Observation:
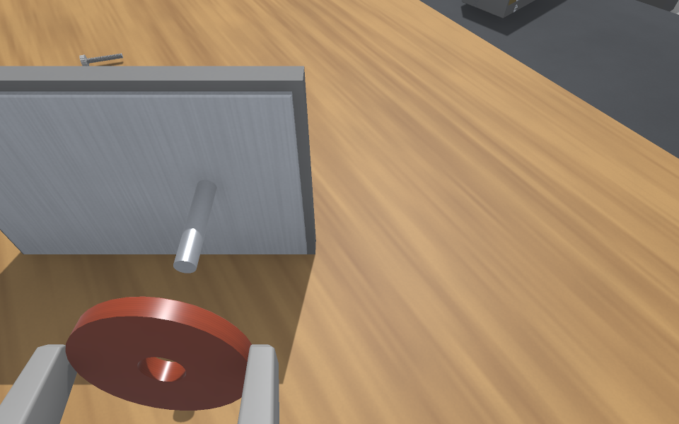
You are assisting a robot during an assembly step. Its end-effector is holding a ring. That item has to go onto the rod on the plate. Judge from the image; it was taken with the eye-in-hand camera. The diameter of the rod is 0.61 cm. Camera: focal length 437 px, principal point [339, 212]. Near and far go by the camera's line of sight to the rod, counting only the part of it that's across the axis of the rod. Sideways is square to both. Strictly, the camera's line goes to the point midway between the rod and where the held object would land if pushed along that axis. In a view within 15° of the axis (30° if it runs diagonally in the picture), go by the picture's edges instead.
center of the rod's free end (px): [184, 267]
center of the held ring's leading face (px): [169, 349]
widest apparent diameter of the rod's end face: 23 px
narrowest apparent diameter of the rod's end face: 12 px
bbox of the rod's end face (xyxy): [173, 260, 196, 273]
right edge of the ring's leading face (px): [253, 368]
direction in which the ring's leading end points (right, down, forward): [0.03, -0.66, 0.75]
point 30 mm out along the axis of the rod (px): [154, 378]
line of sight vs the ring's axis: 62 deg
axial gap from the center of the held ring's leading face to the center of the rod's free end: 24.3 mm
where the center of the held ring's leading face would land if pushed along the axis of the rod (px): [192, 262]
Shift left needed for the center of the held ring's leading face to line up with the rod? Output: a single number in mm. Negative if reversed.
1.5
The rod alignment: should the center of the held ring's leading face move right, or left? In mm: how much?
left, 1.5 mm
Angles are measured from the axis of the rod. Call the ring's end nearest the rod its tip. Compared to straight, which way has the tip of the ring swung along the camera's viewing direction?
Away from the camera
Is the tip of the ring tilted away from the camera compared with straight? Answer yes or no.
yes
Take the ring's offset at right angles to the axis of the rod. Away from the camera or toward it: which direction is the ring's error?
Toward the camera.
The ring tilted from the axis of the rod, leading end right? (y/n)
yes
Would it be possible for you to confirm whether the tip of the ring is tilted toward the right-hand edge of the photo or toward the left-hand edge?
It is tilted toward the right-hand edge.
